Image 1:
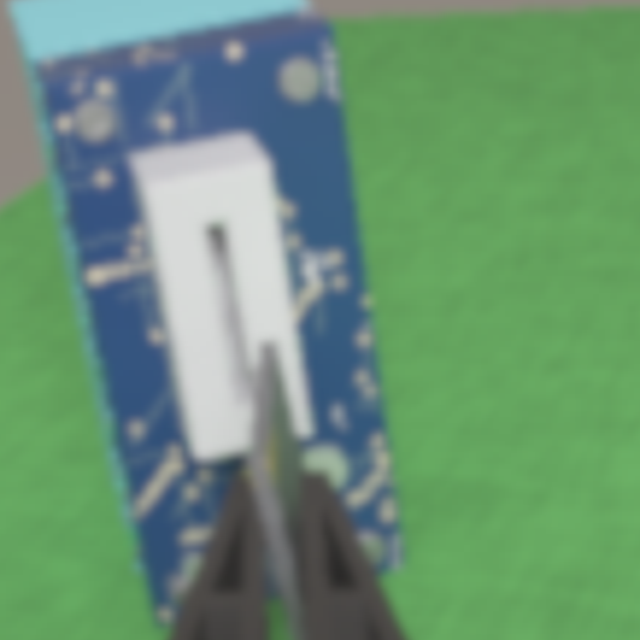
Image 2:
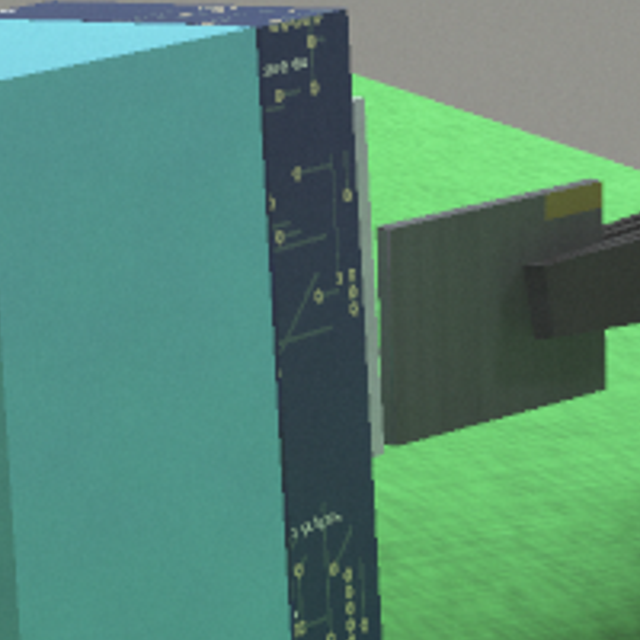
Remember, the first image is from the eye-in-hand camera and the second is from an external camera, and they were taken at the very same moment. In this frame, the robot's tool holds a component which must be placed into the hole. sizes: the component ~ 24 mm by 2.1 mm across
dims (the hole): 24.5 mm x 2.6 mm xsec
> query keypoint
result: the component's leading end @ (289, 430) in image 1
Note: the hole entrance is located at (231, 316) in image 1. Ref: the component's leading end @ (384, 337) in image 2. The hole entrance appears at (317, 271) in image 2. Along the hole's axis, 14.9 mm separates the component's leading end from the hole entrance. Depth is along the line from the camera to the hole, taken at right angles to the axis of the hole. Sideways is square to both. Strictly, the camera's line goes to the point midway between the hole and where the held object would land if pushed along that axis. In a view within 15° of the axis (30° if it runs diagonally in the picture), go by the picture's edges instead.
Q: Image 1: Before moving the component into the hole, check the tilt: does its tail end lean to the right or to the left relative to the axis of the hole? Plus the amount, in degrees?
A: 12° left
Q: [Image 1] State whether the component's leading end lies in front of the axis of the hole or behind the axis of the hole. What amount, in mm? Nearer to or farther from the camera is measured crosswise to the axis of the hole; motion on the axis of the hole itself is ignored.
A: 10 mm behind
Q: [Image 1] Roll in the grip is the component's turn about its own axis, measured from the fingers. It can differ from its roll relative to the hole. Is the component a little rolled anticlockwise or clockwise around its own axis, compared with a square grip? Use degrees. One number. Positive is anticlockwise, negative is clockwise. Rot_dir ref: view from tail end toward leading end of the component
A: +11
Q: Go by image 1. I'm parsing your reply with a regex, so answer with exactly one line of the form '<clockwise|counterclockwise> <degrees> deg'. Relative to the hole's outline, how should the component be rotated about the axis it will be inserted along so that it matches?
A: clockwise 4 deg
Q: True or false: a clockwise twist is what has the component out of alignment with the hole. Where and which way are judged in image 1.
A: False
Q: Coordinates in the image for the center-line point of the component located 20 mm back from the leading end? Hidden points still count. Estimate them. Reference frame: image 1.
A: (285, 508)
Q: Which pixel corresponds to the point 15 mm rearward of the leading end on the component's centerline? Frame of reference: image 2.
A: (487, 311)
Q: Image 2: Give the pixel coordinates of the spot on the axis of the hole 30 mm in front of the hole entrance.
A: (480, 224)
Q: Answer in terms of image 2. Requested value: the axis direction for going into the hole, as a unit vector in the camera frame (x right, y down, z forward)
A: [-0.55, 0.12, -0.83]
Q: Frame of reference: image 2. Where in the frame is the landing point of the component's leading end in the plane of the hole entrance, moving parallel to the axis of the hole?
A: (301, 364)
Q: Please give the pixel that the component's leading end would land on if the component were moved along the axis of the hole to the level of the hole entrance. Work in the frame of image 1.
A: (264, 383)
